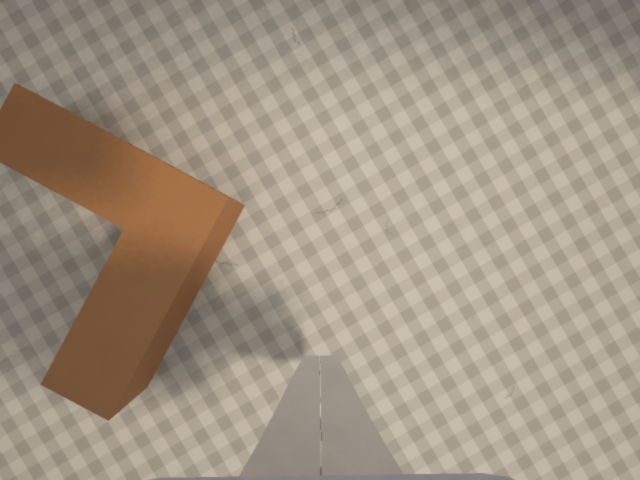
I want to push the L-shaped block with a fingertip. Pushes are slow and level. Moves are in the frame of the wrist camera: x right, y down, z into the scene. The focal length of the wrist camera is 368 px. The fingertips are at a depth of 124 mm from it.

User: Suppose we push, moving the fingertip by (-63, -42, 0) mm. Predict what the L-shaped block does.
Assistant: It slides along with almost no turn.
